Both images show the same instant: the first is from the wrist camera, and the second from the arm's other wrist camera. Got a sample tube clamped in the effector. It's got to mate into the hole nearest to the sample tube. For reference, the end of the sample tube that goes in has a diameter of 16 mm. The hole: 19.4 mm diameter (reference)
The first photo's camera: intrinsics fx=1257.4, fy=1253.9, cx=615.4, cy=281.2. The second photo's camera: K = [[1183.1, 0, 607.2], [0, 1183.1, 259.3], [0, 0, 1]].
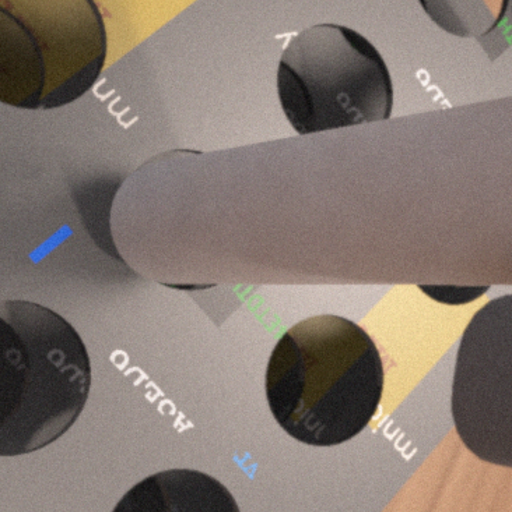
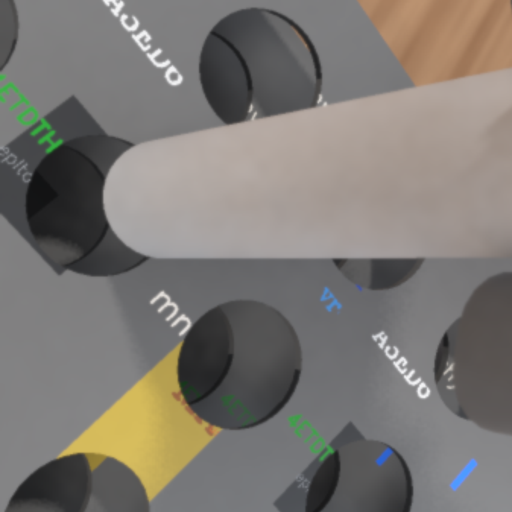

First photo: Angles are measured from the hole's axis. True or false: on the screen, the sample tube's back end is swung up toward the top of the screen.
False
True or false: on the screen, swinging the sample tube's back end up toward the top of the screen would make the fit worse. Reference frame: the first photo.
False
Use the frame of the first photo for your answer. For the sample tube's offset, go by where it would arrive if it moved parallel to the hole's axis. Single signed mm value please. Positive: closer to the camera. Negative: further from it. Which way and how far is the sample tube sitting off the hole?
6
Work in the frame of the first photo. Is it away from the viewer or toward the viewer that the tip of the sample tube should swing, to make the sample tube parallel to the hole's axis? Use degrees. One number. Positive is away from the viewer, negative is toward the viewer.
-1
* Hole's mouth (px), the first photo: (189, 219)
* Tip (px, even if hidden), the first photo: (169, 222)
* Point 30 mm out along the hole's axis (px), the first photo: (293, 201)
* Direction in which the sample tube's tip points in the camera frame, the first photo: [-0.66, 0.00, 0.75]
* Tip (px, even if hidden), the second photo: (161, 199)
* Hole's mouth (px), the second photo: (101, 205)
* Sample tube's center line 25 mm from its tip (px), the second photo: (240, 191)
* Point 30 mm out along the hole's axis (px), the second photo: (186, 206)
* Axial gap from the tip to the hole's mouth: 7 mm
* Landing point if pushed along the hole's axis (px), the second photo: (142, 199)
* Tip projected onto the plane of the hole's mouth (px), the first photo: (148, 226)
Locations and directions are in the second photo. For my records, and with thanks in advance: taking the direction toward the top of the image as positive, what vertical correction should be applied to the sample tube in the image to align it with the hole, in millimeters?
-1 mm
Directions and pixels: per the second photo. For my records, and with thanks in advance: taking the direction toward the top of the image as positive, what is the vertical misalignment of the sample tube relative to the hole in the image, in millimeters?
+1 mm
